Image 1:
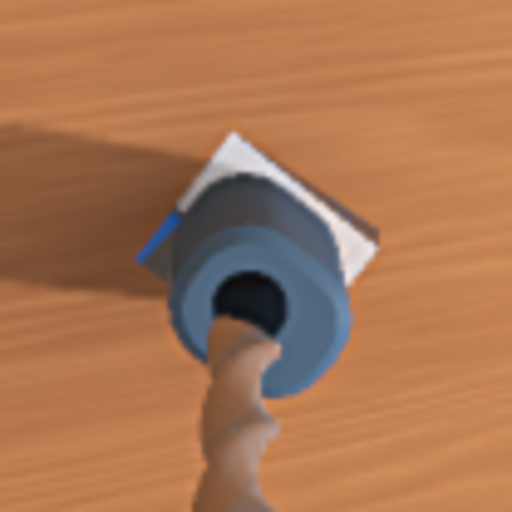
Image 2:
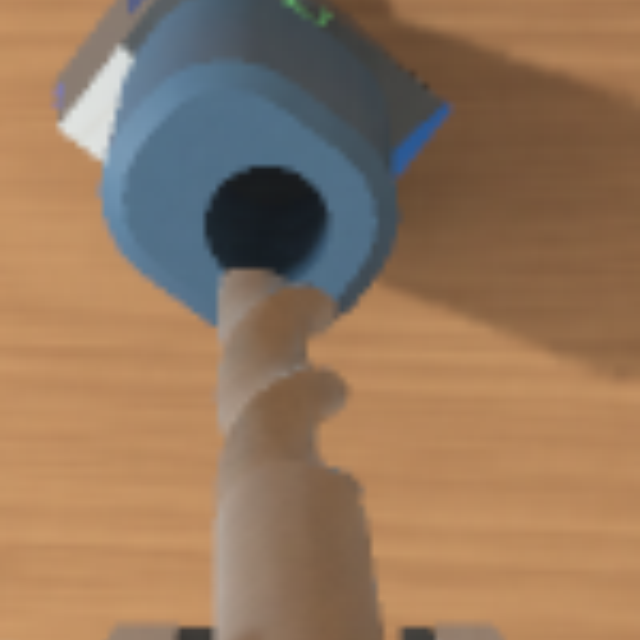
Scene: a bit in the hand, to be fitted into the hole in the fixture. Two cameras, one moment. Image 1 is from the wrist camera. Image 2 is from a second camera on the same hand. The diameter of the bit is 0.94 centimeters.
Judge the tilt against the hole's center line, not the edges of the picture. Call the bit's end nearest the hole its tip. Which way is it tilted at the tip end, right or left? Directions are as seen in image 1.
right
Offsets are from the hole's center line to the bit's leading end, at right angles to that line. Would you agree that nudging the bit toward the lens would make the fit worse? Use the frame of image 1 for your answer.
Yes
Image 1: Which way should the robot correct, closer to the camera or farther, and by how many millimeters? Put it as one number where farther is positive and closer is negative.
+1.3 mm
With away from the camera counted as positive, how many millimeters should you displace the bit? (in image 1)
1.3 mm
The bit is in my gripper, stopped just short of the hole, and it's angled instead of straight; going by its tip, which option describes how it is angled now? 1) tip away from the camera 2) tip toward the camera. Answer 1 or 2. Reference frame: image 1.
2
